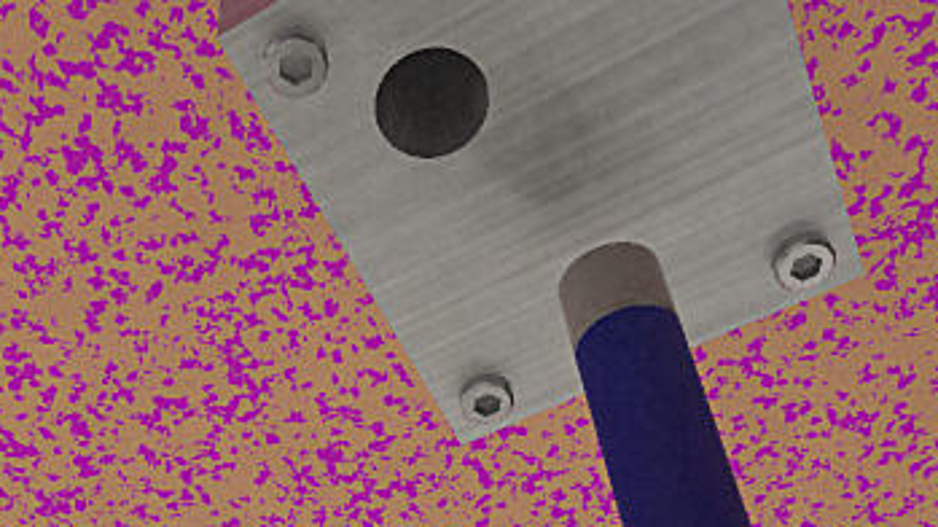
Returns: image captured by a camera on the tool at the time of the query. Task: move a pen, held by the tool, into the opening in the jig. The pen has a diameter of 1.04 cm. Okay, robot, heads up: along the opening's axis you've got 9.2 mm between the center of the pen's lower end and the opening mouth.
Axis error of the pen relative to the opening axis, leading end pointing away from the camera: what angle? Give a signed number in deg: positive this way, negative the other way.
-11

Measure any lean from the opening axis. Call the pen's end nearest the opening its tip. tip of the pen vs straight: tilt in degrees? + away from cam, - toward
-11°

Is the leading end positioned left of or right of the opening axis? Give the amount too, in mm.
13 mm right

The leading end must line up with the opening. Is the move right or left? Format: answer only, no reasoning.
left

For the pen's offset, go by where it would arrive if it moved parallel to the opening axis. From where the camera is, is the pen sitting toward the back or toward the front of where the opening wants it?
back

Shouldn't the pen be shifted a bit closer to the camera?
Yes

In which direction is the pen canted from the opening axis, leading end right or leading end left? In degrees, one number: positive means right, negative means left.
-2
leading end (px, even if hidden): x=607, y=276
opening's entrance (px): x=431, y=104
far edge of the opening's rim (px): x=445, y=155
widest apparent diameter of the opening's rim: 118 px
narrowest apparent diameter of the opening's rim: 107 px
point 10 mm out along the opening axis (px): x=439, y=154
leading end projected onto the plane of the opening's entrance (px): x=593, y=228
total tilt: 11°
